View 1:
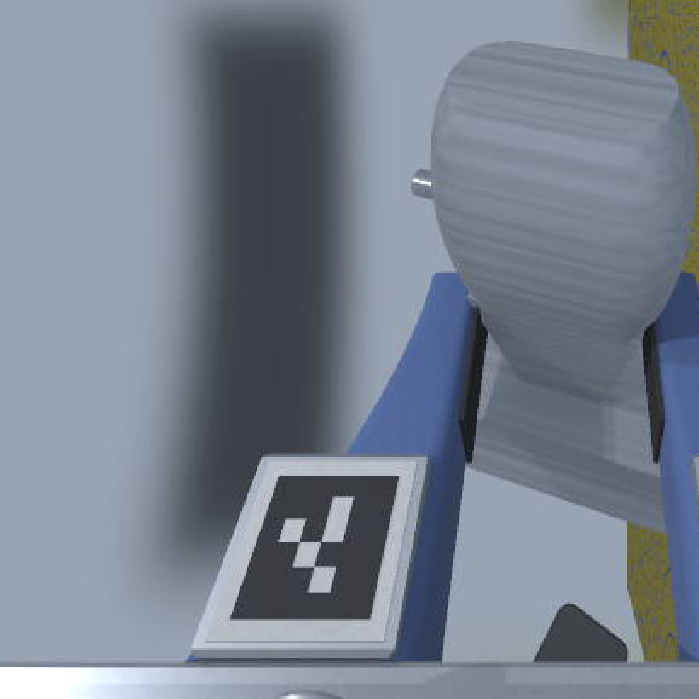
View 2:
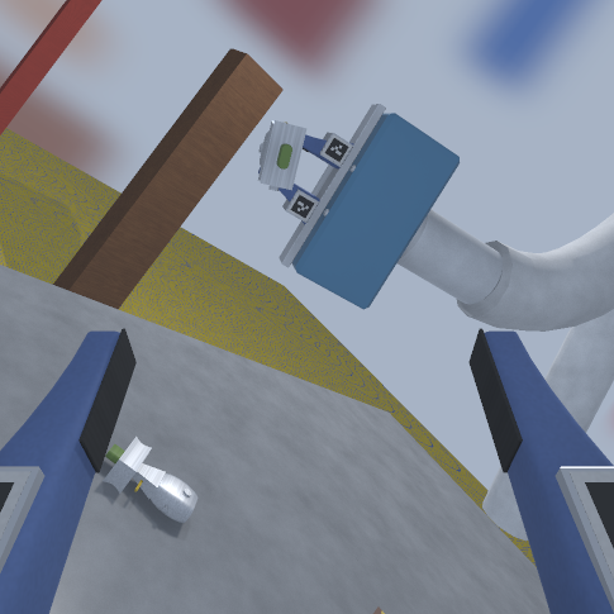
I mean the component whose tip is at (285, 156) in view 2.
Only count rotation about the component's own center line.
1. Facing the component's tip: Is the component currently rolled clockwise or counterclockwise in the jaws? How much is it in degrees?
counterclockwise, 17.7°
